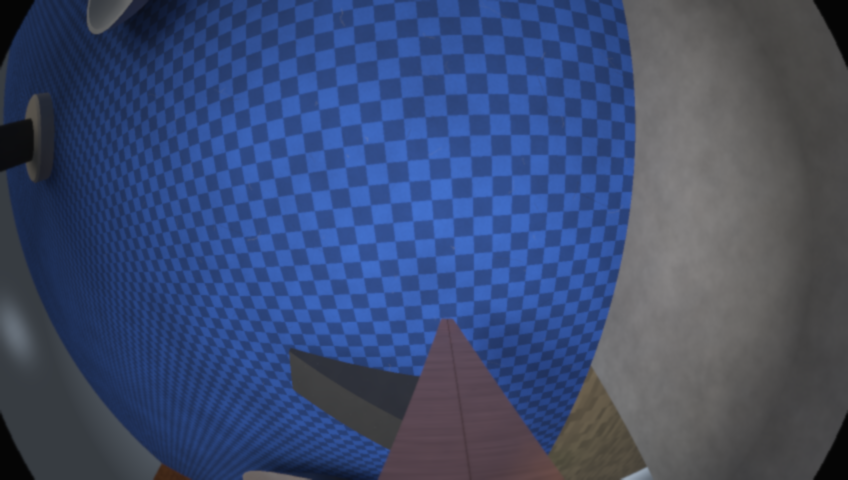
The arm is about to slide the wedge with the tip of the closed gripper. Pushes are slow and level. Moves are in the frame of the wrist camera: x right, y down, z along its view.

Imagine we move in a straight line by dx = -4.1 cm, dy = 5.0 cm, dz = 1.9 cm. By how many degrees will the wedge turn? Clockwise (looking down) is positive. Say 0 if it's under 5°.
-12
